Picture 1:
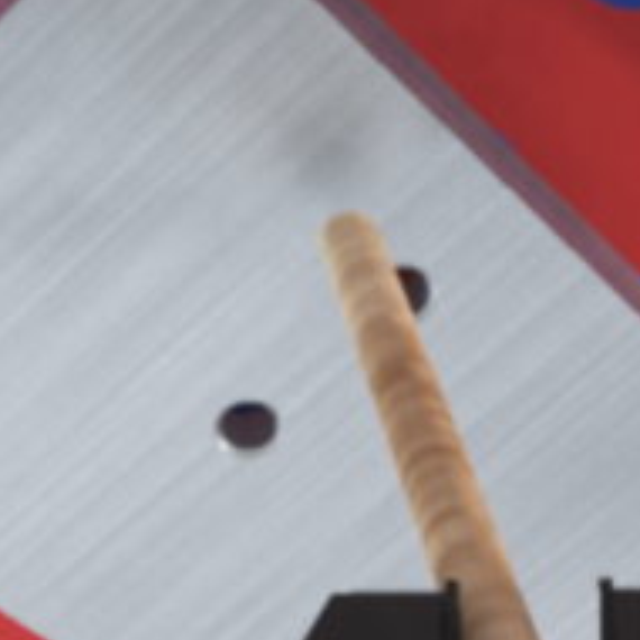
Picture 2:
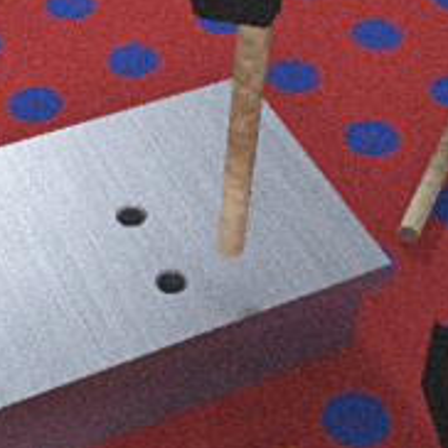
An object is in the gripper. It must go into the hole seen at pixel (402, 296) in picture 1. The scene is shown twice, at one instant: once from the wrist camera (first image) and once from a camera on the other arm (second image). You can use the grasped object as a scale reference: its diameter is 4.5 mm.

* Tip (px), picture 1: (350, 238)
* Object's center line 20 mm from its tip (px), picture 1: (396, 365)
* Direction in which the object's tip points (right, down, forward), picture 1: [-0.31, -0.57, 0.76]
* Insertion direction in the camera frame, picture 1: [-0.28, -0.61, 0.74]
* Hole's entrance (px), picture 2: (171, 281)
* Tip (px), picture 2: (230, 248)
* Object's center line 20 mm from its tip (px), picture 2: (239, 163)
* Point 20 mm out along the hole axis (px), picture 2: (170, 196)
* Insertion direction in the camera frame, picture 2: [-0.03, 0.61, 0.80]
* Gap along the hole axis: 6.2 mm
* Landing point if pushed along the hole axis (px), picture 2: (229, 273)
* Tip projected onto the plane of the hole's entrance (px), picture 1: (339, 199)
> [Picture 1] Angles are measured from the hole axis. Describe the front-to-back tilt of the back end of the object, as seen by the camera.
Leaning toward the camera
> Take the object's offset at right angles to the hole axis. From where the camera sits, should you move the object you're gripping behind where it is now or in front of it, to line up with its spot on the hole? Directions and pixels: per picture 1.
Behind
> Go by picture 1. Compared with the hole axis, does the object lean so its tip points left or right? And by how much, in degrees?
Left, 2 degrees
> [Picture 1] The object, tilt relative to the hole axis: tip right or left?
Left
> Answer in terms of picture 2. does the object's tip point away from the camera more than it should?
yes
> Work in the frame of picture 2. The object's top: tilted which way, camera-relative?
Toward the camera.
